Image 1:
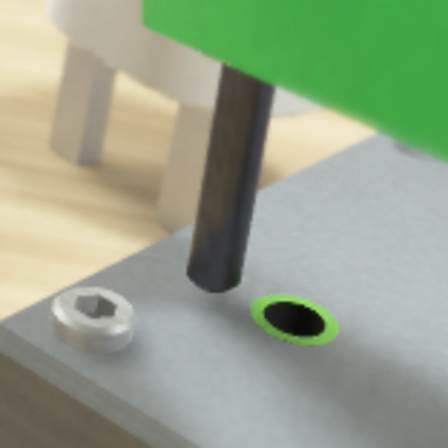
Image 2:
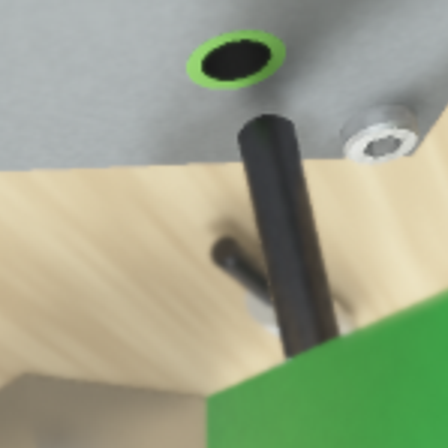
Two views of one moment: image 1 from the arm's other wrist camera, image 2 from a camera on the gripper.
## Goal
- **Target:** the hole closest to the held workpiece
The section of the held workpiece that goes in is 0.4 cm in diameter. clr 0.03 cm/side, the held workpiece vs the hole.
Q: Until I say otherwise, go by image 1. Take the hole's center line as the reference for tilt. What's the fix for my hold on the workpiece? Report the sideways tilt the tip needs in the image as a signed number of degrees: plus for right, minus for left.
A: -2.2°
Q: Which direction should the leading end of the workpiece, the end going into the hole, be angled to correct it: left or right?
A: left
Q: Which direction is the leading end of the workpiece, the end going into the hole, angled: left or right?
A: right
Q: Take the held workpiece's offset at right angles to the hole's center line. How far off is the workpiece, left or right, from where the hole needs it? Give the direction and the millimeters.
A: 6.3 mm left
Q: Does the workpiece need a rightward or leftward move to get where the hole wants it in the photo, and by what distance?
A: Rightward, 6.3 mm
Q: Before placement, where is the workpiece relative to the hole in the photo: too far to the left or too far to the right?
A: It's too far to the left.
